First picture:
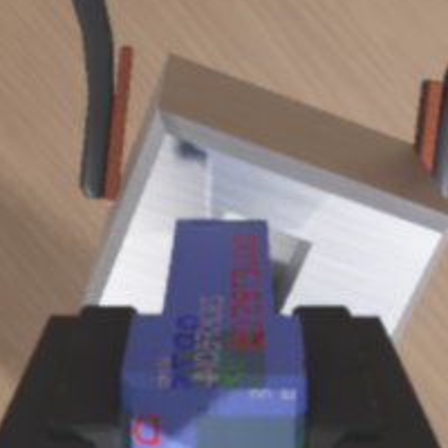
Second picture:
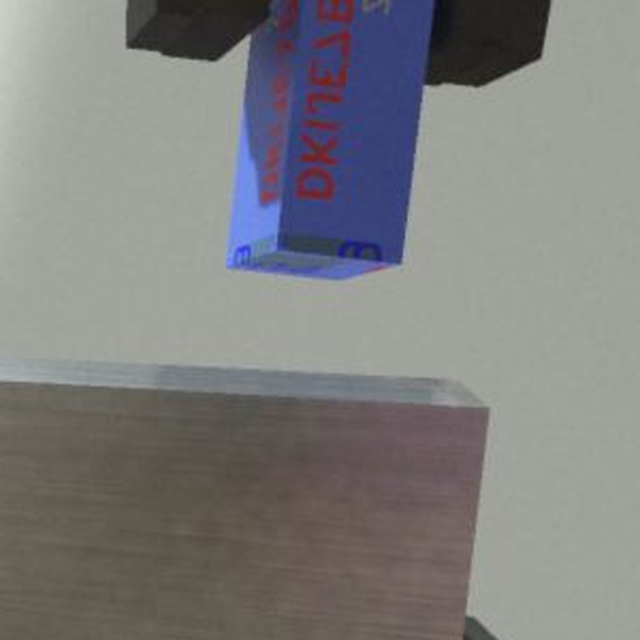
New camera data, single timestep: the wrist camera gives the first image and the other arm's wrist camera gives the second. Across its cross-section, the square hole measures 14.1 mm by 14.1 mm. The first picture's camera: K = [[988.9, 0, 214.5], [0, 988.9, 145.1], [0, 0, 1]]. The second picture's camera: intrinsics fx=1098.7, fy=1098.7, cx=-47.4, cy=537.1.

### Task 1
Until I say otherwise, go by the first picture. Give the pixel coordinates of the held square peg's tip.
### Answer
[221, 260]
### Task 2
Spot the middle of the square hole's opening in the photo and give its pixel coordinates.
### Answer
[251, 267]
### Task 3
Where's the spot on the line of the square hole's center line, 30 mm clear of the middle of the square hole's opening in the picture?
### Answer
[260, 375]
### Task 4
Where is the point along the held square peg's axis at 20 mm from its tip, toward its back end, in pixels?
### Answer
[218, 335]
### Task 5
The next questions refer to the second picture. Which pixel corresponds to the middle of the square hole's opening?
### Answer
[230, 375]
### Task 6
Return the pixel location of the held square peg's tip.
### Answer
[309, 266]
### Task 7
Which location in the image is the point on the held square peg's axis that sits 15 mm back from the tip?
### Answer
[327, 110]
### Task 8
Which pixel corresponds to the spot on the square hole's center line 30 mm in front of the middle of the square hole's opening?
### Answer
[257, 78]
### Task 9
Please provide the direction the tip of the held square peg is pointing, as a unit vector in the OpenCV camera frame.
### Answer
[-0.09, 0.99, 0.10]
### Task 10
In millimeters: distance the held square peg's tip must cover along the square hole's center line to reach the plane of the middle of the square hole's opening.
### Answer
10.9 mm
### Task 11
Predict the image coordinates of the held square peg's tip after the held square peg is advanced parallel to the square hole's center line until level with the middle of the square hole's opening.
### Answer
[298, 377]
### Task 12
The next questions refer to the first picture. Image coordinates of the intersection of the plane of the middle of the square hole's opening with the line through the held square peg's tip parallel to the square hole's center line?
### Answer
[221, 229]
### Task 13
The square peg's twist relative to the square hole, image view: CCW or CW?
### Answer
CCW
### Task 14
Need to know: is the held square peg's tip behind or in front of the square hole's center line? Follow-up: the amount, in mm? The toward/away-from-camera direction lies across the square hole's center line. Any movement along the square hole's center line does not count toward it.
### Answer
In front, 6.5 mm
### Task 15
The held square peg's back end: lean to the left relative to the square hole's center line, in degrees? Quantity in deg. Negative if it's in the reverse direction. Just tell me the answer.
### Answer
1
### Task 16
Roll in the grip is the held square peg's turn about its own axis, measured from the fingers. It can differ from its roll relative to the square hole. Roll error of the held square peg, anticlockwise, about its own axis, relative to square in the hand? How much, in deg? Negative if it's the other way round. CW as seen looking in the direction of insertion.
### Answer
0
